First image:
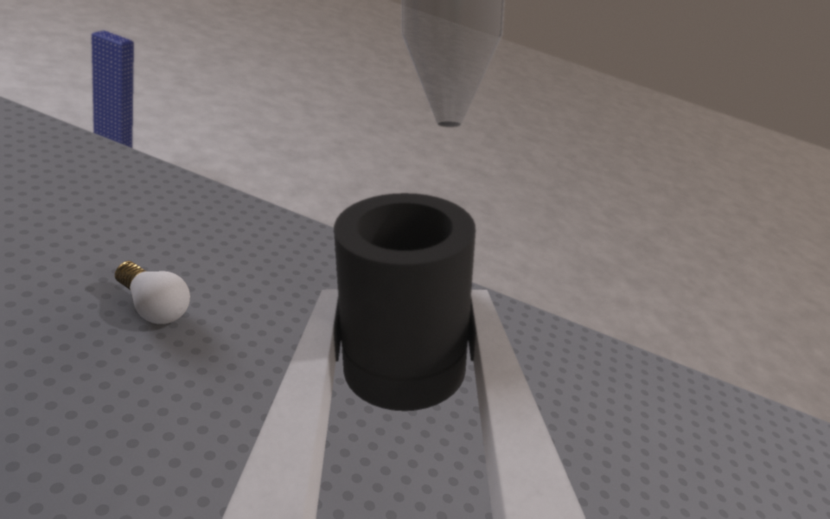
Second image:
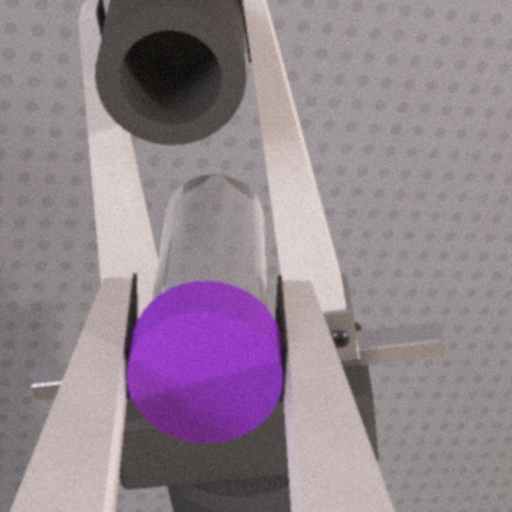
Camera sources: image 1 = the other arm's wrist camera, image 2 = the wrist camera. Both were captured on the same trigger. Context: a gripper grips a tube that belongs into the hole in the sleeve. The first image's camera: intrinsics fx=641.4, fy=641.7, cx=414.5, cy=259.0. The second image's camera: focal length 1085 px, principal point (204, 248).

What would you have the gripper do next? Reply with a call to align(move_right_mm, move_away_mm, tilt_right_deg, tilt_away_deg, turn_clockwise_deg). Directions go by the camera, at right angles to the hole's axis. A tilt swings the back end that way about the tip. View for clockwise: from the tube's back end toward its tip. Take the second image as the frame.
align(-10.2, -9.0, 2, 8, 0)
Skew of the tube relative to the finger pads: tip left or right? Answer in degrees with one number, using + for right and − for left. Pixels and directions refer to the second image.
1
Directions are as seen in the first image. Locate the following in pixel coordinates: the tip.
(449, 124)
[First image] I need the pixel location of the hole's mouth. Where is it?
(404, 225)
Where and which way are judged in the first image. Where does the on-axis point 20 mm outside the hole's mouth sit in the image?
(405, 141)
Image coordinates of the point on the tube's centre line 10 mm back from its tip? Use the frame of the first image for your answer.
(450, 69)
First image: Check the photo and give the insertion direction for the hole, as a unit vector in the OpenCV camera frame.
[-0.01, 0.84, 0.54]
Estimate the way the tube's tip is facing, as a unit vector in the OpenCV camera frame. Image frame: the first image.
[-0.01, 0.91, 0.42]
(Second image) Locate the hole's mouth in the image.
(170, 78)
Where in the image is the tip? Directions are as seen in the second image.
(216, 185)
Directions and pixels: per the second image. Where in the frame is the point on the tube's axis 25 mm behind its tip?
(213, 241)
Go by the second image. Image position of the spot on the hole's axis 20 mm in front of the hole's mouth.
(166, 122)
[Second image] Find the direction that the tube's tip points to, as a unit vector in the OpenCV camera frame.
[0.03, -0.44, 0.90]
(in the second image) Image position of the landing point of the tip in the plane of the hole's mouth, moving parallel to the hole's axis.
(216, 118)
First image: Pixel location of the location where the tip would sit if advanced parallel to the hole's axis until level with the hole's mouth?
(444, 251)
